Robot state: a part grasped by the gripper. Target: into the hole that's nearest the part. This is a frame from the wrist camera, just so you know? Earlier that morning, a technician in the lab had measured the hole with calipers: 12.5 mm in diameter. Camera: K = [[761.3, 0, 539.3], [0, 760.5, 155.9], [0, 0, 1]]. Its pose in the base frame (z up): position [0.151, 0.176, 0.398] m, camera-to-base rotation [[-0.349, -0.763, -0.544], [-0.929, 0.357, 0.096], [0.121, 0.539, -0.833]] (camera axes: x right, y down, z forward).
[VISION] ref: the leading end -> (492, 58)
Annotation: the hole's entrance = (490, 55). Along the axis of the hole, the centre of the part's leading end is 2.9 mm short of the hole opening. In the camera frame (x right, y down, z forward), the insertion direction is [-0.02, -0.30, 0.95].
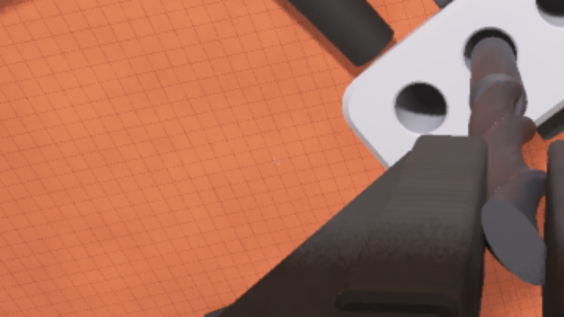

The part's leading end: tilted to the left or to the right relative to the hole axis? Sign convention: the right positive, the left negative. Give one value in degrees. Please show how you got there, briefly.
Leading end at (492, 58)
50 mm back along its center line: (498, 104)
If it were straight, that would be at (479, 110)
The difference has a component of 19.1 px to the right
At about 6.02 px/mm, that's 19.1 / 6.02 = 3.2 mm
Its rear end leans asin(3.2 / 50) = 4° that way, so its leading end points to the left
So: -4
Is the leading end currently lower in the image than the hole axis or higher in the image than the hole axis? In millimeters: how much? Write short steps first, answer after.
Leading end at (492, 58), hole at (490, 55)
Gap along the axis ≈ 2.9 mm
Pushed straight in, it lands at (493, 56)
Its miss has a component of 0.1 px toward the bottom of the picture
Scale that way ≈ 4.27 px/mm
Offset = 0.1 / 4.27 = 0.0 mm
So: 0.0 mm
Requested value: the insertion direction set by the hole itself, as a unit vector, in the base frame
[-0.29, 0.00, -0.96]
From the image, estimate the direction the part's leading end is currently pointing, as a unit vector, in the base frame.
[-0.28, 0.07, -0.96]
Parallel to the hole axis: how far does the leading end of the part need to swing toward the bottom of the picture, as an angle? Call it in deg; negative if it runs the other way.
-1
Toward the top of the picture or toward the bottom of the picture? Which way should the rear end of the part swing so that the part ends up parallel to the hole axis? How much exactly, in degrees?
down, 1°
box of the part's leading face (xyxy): [475, 41, 509, 75]
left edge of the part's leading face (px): (475, 58)
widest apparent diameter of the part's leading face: 34 px
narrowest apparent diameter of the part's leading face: 34 px
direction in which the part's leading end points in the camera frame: [-0.08, -0.28, 0.96]
